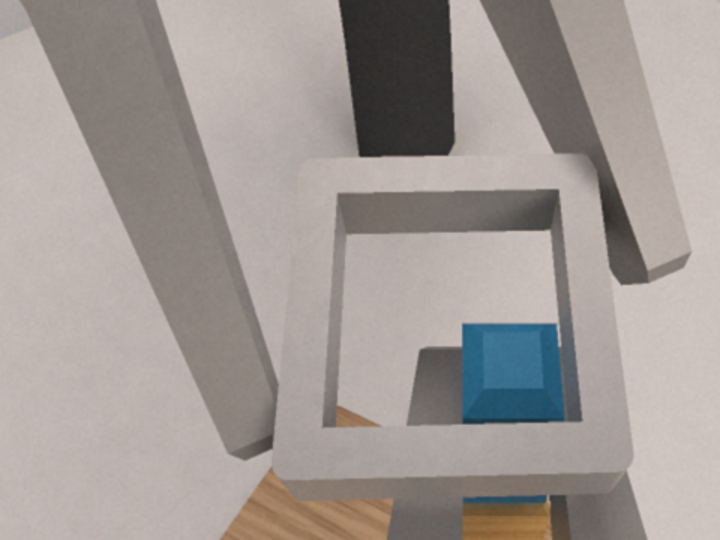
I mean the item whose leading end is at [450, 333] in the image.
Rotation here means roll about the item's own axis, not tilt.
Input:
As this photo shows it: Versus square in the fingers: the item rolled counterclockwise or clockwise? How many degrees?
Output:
Clockwise, 22 degrees

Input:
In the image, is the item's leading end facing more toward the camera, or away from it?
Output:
Away

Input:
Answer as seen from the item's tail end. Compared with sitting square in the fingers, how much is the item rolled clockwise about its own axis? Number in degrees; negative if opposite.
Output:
22
